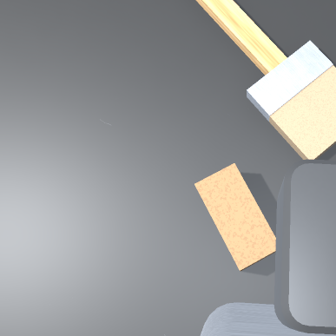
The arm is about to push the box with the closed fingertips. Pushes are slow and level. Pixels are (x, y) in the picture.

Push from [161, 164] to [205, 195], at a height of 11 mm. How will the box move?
It slides along with almost no turn.
